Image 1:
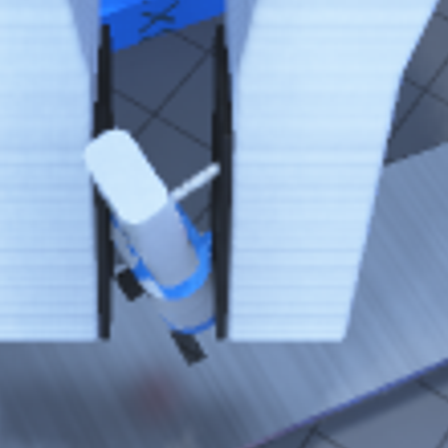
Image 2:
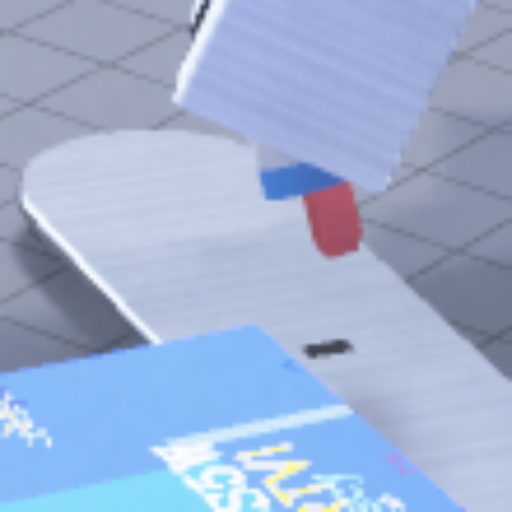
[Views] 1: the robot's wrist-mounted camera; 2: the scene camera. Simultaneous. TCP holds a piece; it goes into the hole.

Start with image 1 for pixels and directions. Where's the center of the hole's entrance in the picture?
(188, 345)
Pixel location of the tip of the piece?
(187, 298)
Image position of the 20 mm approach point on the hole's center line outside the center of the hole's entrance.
(219, 238)
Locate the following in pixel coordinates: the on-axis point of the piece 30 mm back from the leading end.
(140, 205)
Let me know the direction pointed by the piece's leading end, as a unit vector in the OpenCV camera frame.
[0.14, 0.19, 0.97]
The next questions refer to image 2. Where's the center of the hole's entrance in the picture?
(327, 348)
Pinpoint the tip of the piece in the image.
(342, 254)
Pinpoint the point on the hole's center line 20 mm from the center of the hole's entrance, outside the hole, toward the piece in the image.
(338, 124)
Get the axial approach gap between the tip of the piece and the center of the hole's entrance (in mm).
8.0 mm
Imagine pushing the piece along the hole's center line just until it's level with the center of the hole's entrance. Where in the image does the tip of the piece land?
(338, 342)
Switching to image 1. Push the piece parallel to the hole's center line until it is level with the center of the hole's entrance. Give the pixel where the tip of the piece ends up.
(176, 337)
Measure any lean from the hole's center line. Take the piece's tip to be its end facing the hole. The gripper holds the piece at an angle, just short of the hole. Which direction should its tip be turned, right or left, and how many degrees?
Left, 10 degrees
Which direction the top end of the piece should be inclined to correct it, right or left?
It should be inclined to the right.
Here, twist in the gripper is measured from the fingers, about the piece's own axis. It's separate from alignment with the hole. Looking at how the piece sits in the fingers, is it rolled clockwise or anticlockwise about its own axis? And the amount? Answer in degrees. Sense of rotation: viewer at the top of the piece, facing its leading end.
Anticlockwise, 32°
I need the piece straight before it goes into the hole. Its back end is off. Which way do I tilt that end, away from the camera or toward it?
Away from the camera.
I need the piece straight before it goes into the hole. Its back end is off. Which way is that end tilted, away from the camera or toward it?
Toward the camera.
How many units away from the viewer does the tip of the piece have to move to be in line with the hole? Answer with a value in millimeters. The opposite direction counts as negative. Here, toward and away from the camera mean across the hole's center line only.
-0.5
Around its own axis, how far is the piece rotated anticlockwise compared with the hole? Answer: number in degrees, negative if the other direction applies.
5
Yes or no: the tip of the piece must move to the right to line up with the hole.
Yes
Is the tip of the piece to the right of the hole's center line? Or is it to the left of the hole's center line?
Left
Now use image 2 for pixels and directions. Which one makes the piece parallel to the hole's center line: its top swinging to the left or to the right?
Right
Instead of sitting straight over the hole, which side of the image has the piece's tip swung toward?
Right
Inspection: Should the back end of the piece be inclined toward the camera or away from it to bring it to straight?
The back end should be inclined 16° toward the camera.
